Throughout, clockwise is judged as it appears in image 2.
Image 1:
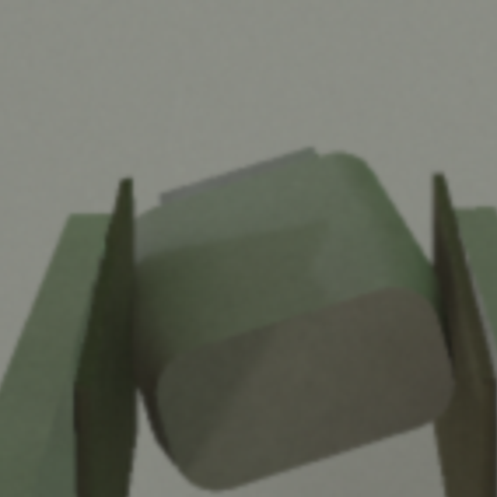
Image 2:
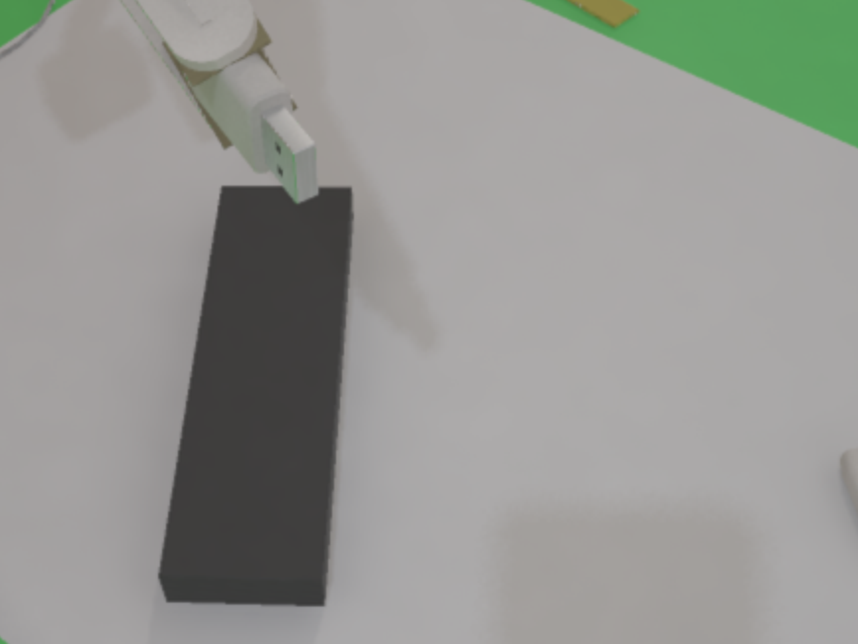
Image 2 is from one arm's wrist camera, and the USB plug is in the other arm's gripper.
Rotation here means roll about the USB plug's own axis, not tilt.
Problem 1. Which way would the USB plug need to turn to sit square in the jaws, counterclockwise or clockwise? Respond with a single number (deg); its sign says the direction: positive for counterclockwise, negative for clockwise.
15
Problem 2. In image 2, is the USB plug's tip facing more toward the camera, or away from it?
toward
